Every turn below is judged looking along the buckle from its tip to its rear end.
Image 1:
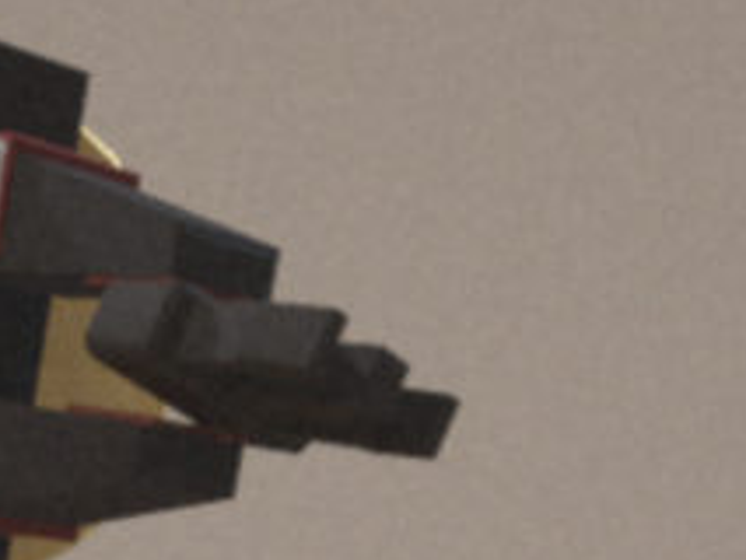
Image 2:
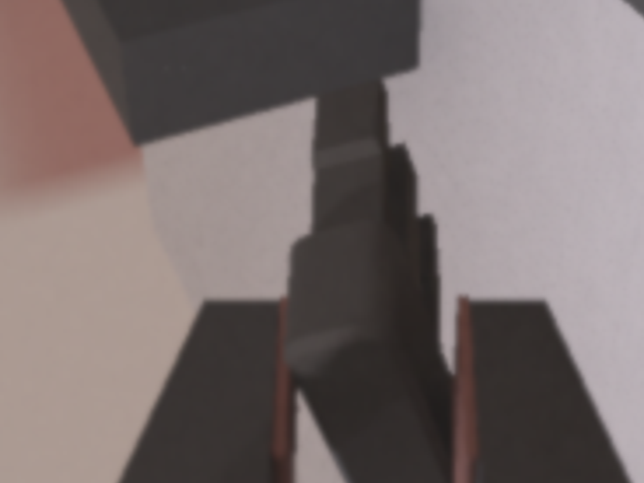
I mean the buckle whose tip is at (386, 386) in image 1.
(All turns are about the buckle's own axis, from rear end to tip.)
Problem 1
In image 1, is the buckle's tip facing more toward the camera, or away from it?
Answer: Toward
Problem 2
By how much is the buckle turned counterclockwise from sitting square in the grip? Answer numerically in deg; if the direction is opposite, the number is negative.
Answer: -17
